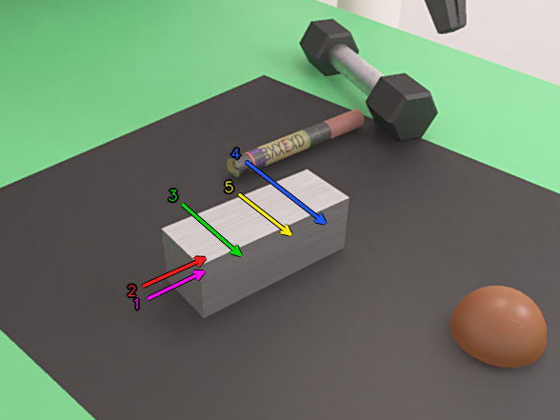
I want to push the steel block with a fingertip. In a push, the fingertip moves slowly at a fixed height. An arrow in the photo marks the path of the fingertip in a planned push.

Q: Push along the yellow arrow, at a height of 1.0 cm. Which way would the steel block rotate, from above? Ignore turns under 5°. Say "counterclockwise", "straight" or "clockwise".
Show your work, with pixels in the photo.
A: The push goes from [239, 194] to [290, 234].
In the photo, it goes mostly right.
The center of mass is at [258, 238]. Projected to the push's height, it's at [258, 252].
The push's line passes above the center of mass.
Pushing right, above the center of mass, turns it clockwise.
Answer: clockwise
